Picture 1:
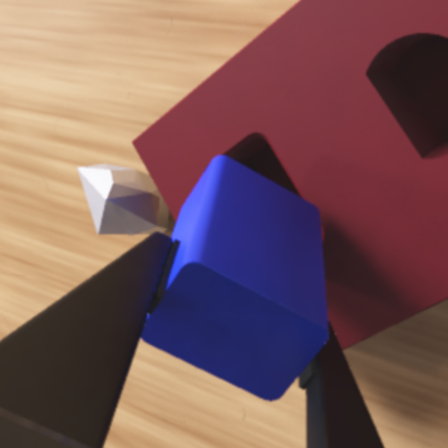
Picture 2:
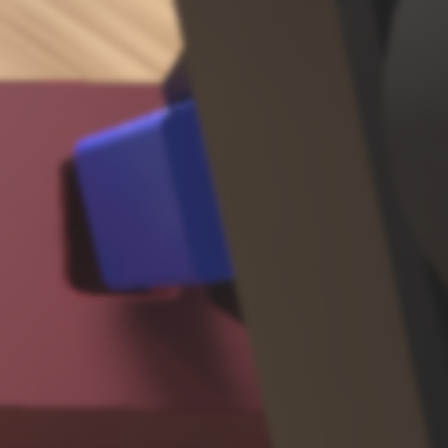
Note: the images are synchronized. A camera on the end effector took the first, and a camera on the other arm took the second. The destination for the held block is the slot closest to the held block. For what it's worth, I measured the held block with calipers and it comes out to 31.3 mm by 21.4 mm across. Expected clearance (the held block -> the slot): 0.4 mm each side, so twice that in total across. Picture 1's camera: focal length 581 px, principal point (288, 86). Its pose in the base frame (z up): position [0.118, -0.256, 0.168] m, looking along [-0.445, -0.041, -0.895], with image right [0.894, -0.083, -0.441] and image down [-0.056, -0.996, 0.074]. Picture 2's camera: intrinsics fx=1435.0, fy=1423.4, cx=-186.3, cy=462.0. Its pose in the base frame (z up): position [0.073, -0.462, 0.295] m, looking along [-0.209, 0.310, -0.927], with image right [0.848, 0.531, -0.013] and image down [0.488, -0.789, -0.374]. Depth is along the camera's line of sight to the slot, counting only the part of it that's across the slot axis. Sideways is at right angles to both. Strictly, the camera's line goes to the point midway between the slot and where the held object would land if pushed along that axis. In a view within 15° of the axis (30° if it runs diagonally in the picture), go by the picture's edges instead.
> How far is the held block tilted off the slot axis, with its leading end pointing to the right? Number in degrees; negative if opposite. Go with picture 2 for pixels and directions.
-19

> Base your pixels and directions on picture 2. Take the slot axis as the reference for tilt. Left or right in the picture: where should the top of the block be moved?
Left

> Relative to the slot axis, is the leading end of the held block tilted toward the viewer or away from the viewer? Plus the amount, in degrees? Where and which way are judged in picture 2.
22 deg away

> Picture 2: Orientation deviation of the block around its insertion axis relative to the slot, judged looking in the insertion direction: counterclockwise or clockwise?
counterclockwise

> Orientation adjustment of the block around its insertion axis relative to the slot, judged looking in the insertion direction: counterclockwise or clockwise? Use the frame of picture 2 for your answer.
clockwise
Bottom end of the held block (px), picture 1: (250, 212)
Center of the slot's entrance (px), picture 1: (261, 204)
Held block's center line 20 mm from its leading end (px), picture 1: (244, 260)
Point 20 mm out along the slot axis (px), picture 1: (221, 225)
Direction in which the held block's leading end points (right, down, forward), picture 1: [0.01, -0.33, 0.94]
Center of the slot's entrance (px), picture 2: (120, 225)
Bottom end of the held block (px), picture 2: (137, 205)
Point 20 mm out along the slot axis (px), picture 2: (138, 173)
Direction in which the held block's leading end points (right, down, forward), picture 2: [-0.17, -0.09, 0.98]
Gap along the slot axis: 9 mm
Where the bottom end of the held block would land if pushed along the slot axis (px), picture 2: (128, 228)
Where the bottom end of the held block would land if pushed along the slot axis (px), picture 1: (267, 203)
